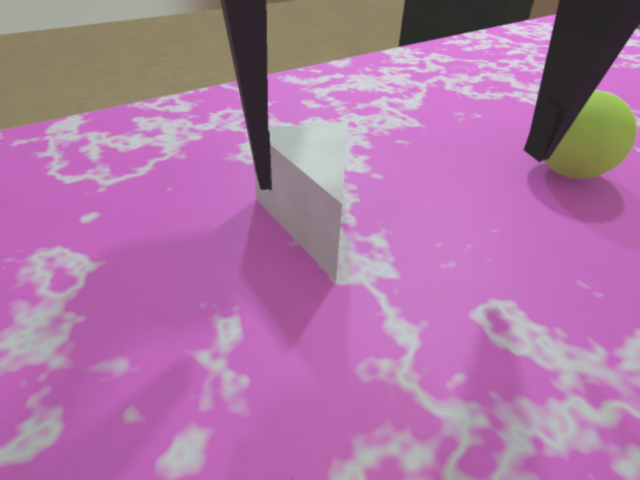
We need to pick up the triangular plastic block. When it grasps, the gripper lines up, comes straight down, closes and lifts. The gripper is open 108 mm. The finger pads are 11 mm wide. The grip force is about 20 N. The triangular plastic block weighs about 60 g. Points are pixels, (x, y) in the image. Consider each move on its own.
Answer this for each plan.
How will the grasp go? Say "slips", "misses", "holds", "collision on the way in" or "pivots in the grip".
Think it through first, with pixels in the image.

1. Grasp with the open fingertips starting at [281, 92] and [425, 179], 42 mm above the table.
Way in: clear.
Between the pads: nothing. They close 3 mm short of it.
Answer: misses

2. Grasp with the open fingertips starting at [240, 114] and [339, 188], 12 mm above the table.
Way in: a finger hits the triangular plastic block at [346, 138].
Answer: collision on the way in
